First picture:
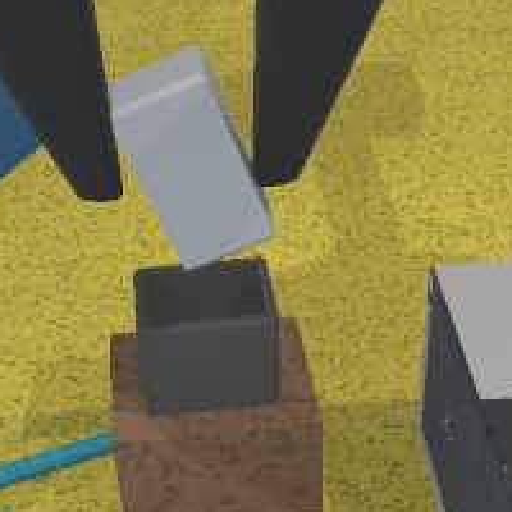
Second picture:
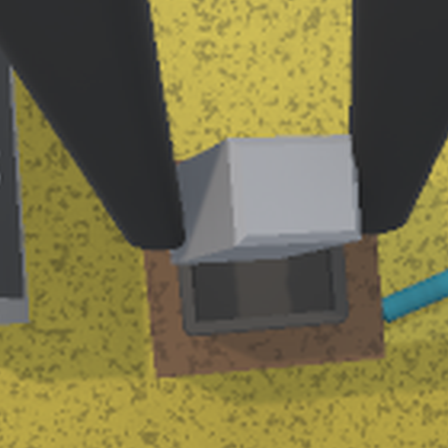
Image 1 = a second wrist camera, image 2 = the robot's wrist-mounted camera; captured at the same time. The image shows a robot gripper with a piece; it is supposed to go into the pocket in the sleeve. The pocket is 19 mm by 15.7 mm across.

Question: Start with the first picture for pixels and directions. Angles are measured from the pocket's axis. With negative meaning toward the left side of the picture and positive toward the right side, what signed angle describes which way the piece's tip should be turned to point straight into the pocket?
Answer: -19°
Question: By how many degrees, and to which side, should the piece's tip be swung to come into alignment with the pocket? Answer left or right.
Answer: 19 degrees, left
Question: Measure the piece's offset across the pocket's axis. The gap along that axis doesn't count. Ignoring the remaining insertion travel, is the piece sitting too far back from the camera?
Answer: No.
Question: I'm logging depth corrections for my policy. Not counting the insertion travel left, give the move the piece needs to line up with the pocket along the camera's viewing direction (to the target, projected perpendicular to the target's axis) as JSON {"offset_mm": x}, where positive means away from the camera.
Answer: {"offset_mm": 4.8}
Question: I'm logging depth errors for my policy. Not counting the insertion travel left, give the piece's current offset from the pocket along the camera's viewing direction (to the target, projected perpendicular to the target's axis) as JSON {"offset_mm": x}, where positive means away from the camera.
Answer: {"offset_mm": -4.8}
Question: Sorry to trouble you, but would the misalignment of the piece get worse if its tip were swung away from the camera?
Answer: Yes
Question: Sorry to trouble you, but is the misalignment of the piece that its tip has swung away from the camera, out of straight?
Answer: Yes
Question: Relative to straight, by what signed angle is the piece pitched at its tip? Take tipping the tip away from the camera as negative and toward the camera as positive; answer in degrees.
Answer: -2°
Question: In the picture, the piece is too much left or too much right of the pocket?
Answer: Too much right
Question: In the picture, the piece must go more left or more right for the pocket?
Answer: More left
